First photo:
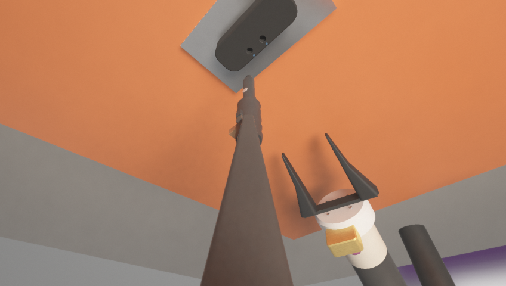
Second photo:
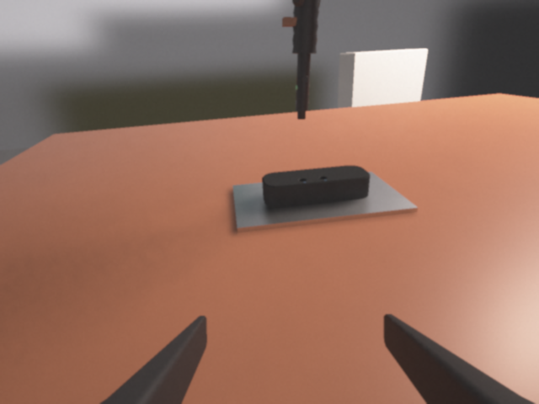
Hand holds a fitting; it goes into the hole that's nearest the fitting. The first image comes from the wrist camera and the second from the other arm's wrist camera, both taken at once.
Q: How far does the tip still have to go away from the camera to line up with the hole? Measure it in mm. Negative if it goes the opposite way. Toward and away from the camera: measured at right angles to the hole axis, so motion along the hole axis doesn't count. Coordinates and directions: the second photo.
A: 1.5

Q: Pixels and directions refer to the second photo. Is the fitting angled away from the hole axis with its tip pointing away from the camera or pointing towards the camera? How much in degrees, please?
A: towards, 3 degrees

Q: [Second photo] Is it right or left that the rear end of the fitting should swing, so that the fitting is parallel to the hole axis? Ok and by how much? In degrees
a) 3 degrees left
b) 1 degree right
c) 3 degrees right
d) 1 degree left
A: a

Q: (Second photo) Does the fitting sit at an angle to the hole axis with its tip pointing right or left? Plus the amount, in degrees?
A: left, 3 degrees
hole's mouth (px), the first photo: [249, 50]
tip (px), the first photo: [248, 78]
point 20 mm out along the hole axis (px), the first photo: [249, 60]
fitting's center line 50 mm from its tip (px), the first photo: [248, 111]
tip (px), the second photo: [301, 119]
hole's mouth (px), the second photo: [302, 179]
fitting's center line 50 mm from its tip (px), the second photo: [304, 43]
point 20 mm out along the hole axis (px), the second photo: [302, 156]
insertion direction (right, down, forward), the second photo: [0.05, 0.90, 0.43]
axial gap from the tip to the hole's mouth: 49.0 mm
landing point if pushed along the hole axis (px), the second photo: [301, 180]
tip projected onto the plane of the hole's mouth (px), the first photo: [249, 52]
